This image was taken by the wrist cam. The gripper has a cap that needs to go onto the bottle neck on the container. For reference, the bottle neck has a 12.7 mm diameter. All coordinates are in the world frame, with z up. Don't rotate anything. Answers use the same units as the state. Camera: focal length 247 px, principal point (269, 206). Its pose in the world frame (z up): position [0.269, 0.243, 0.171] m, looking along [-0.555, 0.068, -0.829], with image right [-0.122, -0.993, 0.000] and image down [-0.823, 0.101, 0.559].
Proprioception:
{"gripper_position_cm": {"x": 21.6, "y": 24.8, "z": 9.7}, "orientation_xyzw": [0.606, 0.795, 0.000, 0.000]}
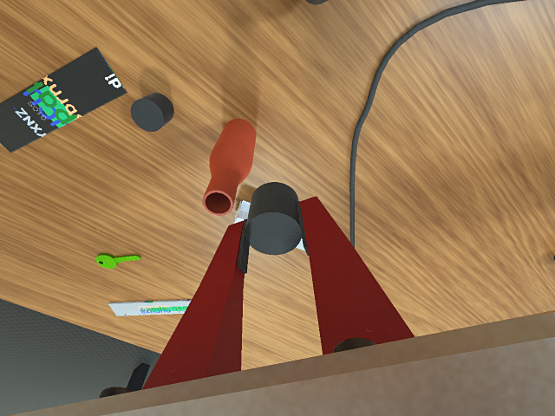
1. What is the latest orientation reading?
[0.606, 0.795, 0.000, 0.000]
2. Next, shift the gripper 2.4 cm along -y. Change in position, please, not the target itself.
{"x": 0.0, "y": -2.4, "z": 0.0}
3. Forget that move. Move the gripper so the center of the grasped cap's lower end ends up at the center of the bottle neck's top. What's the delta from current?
{"x": 0.1, "y": 2.3, "z": -0.2}
